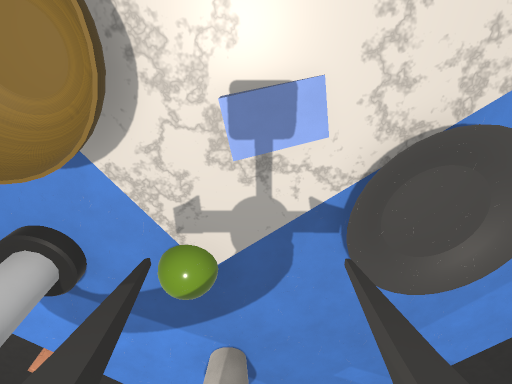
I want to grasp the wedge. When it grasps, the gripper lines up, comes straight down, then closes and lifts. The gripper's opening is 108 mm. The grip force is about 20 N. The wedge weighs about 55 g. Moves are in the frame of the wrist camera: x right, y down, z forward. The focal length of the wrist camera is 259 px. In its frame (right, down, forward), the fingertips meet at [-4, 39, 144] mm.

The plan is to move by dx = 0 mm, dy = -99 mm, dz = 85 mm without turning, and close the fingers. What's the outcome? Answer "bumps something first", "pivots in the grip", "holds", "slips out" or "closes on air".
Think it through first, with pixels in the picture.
Open fingertips: [189, 123] and [311, 125]
Their height above the table: 14 mm
Way in: clear.
The fingers overlap it by 6 mm from their tips.
They meet a corner or a slope.
That's too steep for friction to hold.
Answer: slips out

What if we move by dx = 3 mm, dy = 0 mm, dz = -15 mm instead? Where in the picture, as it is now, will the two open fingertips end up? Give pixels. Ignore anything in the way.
[144, 269] and [360, 269]

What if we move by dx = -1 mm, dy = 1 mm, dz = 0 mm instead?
[148, 262] and [342, 262]

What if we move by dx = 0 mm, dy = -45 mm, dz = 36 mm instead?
[172, 182] and [327, 183]

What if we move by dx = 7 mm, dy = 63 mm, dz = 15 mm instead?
[171, 358] and [347, 356]
